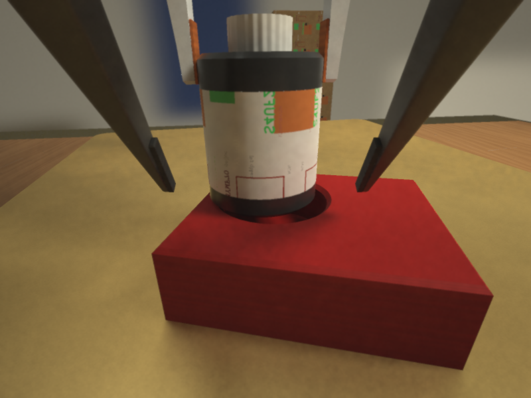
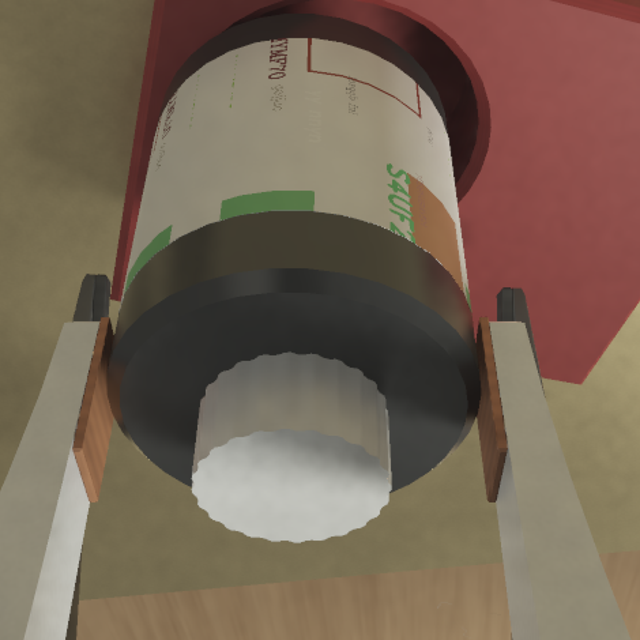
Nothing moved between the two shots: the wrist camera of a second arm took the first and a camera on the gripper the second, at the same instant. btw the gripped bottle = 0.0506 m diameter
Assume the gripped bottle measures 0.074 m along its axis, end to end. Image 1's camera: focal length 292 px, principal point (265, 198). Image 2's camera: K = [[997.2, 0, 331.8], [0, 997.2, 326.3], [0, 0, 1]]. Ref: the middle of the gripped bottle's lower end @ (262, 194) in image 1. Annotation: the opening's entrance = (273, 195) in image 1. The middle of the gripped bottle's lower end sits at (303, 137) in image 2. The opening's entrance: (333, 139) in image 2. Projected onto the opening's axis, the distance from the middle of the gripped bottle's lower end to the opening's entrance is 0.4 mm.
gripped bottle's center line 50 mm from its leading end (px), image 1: (260, 86)
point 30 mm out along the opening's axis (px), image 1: (273, 134)
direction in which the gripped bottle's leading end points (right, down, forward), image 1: [0.01, 0.91, 0.42]
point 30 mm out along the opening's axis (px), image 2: (333, 253)
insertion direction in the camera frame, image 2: [0.00, -0.73, 0.68]
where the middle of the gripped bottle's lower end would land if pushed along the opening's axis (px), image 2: (303, 136)
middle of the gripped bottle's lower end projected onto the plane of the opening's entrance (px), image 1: (262, 195)
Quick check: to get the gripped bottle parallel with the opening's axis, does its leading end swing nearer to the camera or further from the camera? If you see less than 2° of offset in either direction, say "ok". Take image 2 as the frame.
ok
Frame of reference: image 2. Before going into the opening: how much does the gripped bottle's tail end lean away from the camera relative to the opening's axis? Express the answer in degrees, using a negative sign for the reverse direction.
0
